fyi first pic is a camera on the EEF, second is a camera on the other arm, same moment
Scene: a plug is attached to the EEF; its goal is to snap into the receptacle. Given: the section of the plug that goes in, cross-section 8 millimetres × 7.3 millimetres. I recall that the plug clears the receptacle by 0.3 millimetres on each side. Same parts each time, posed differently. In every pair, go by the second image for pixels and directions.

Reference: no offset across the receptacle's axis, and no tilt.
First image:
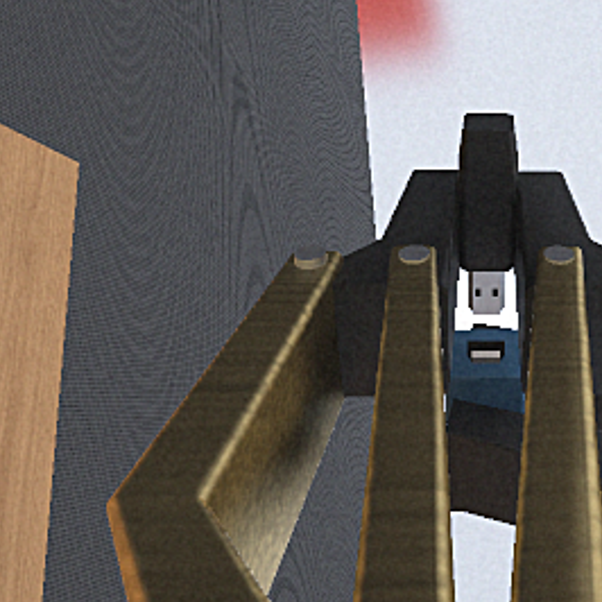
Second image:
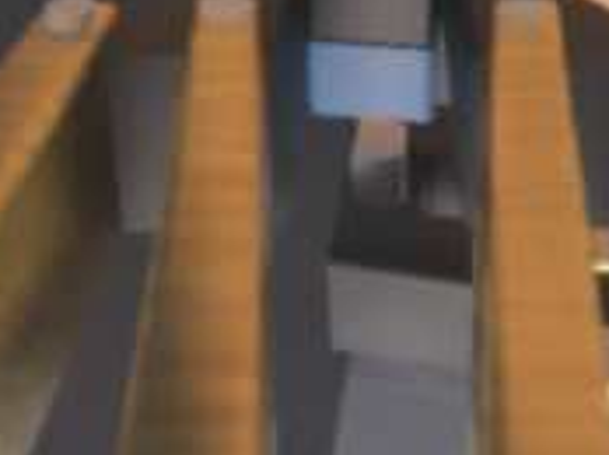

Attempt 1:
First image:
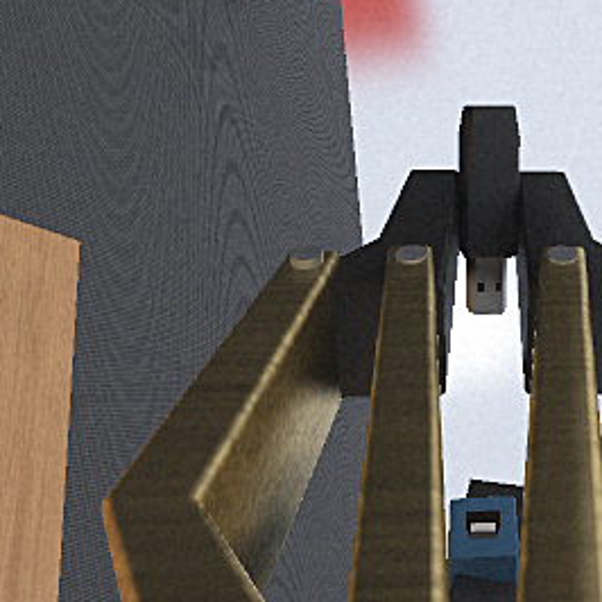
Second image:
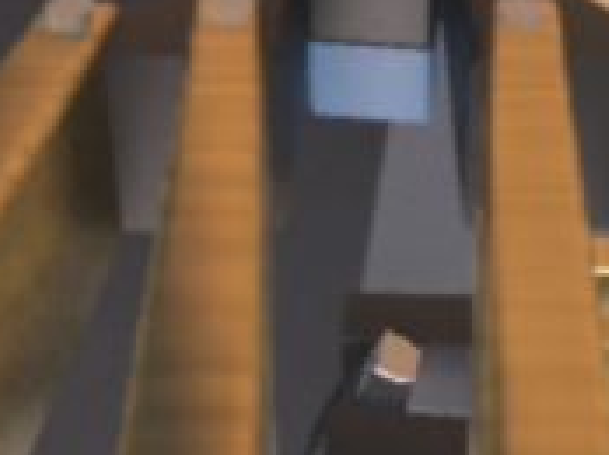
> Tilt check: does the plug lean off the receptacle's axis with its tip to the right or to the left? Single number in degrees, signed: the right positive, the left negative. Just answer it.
+19.6
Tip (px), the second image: [399, 357]
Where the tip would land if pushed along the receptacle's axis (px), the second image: [400, 77]

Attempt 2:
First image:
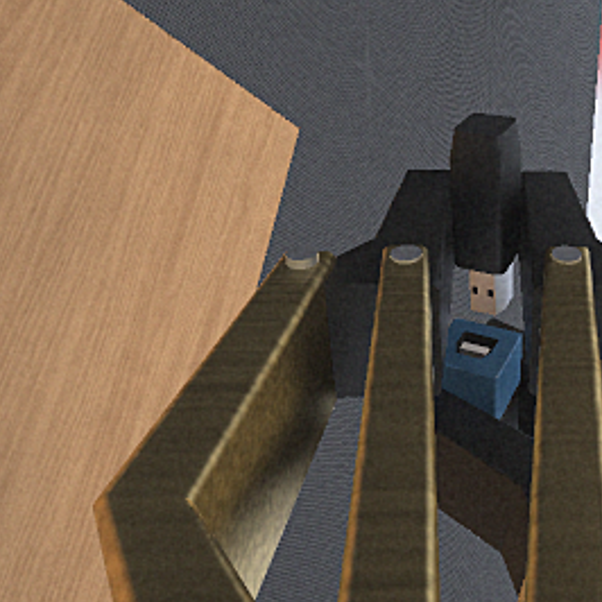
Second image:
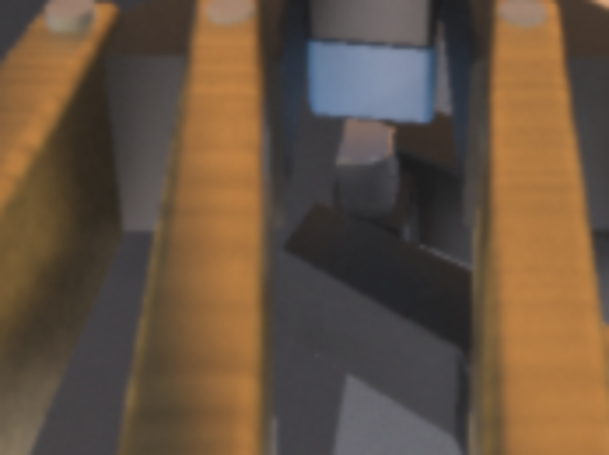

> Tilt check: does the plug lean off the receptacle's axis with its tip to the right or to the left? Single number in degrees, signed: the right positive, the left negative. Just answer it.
-3.2
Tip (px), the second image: [366, 140]
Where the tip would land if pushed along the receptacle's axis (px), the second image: [364, 86]

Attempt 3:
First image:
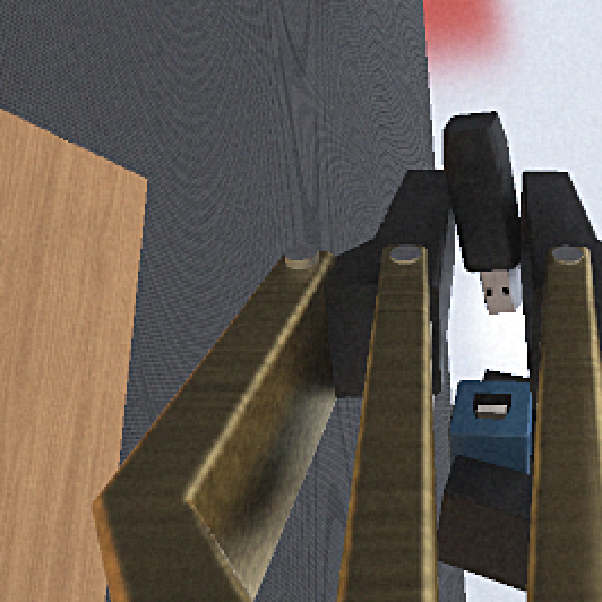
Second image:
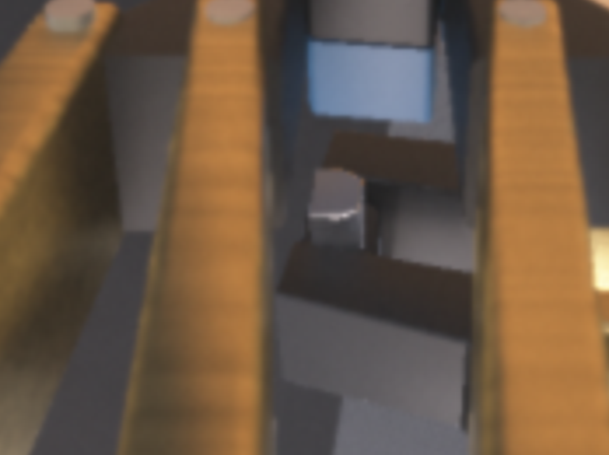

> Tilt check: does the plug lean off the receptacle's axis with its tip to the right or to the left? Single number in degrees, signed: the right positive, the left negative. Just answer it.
-1.1
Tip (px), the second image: [336, 192]
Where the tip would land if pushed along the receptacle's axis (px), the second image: [330, 83]

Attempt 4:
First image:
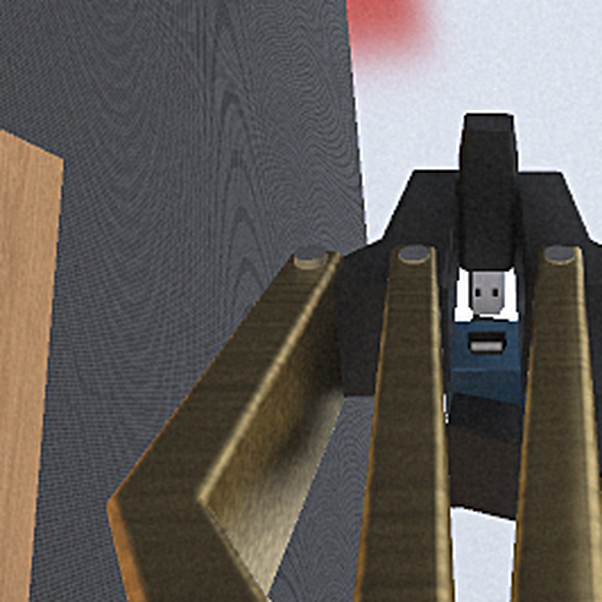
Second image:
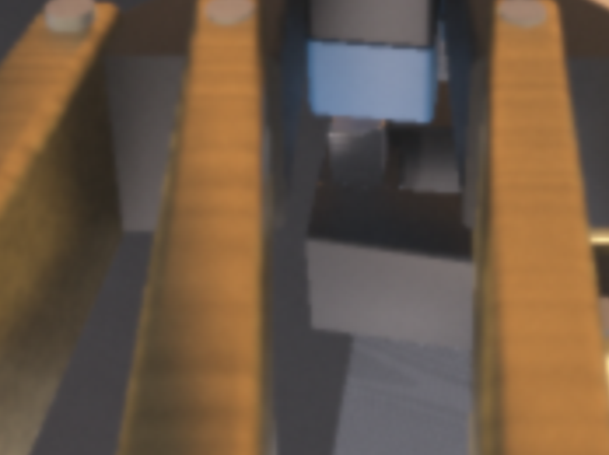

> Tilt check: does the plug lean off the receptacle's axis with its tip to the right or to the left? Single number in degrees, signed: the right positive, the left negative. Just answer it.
0.0
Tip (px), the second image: [358, 112]
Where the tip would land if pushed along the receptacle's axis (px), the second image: [357, 72]
